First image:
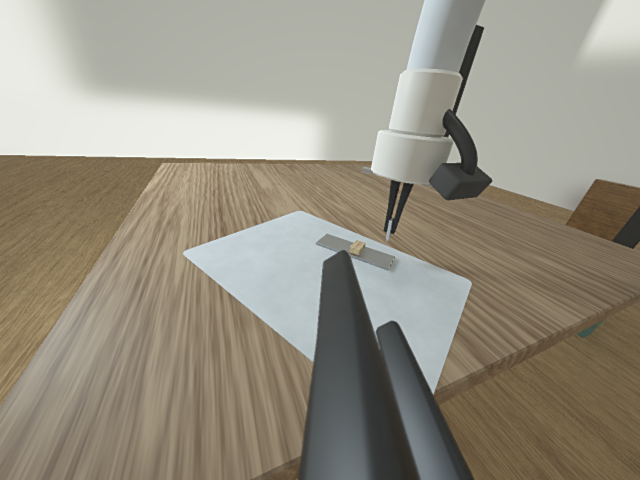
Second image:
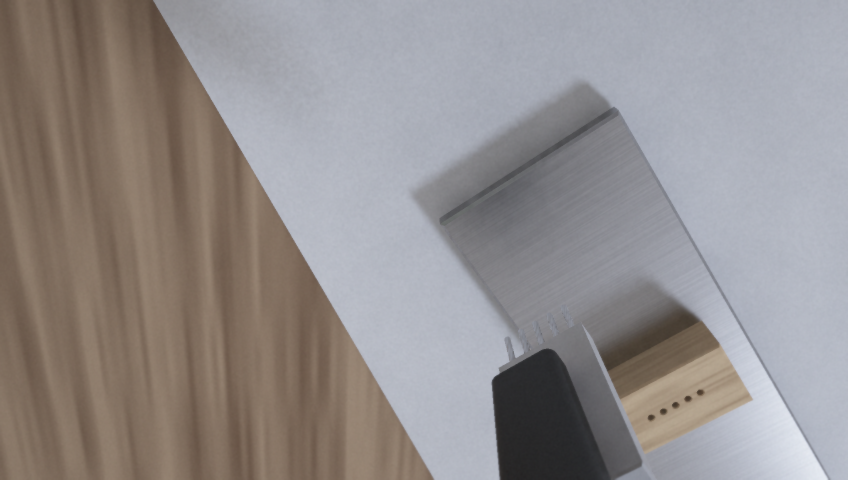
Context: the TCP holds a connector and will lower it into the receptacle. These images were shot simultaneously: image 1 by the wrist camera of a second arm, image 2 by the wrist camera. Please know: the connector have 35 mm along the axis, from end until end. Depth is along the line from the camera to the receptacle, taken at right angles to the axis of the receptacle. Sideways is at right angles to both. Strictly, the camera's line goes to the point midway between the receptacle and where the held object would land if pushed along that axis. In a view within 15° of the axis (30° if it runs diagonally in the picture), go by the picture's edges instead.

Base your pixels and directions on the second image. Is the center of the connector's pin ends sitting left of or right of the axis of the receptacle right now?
Left
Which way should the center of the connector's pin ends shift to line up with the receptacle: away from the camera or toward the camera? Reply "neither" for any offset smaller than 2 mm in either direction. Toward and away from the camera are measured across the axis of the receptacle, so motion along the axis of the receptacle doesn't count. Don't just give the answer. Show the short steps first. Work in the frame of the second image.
The second image: tip at (535, 323), receptacle at (675, 405)
The first image: tip at (387, 242), receptacle at (358, 244)
Let g be the gap along the axis, d the offset away from the second image's camera, and s the offset to the right in the second image
s ≈ -15.6 mm
In the second image it looks -19.4 mm out along the axis: 0.66 g + 0.74 d + 0.06 s = -19.4
In the first image it looks 38.7 mm across the axis (right is positive): -0.92 d - 0.39 s = 38.7
Solving: g = 11.8 mm, d = -35.5 mm
So: Away
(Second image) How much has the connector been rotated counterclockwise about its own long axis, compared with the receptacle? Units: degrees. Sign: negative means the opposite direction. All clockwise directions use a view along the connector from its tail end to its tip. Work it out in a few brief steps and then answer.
Across its tip, its midline runs from (504, 340) to (566, 305)
Matched to the receptacle, that would run from (504, 340) to (566, 305)
So it's rolled about 0°
So: 0
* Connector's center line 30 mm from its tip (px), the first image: (391, 222)
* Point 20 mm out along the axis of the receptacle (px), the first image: (360, 232)
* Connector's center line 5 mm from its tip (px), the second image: (541, 341)
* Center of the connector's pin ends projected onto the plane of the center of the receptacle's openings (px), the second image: (524, 288)
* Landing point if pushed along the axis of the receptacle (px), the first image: (385, 249)
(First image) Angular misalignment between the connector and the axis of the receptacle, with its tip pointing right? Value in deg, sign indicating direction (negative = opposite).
+3
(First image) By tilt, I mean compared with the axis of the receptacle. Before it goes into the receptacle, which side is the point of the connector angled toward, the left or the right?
It's angled toward the right.
